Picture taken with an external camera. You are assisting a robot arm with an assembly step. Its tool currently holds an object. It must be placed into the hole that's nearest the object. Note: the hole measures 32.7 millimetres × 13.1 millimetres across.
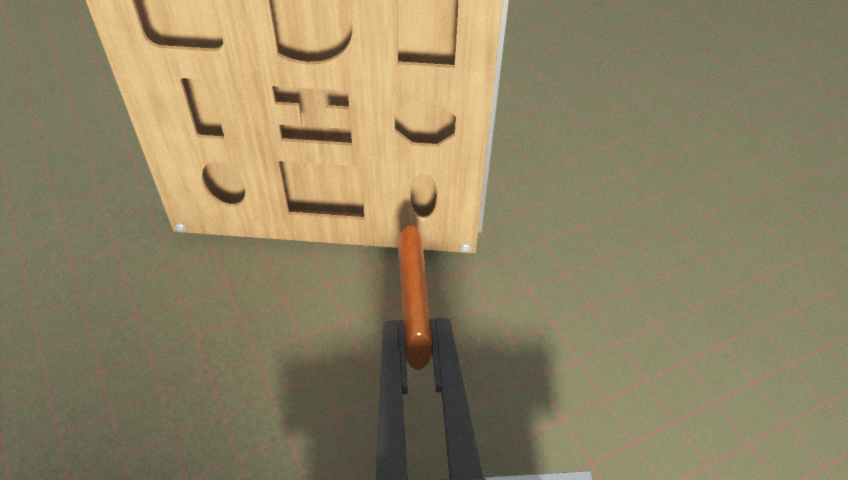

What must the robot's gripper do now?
Swing the object's tail end 9° left, pivoting on its tip. Move the object 4 mm right. Then guide it straight in.
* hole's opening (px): (423, 198)
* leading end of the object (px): (410, 245)
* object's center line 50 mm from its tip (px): (417, 337)
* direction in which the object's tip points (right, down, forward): [-0.07, -0.79, 0.61]
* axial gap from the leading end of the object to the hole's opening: 30 mm
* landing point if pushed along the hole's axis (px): (415, 198)
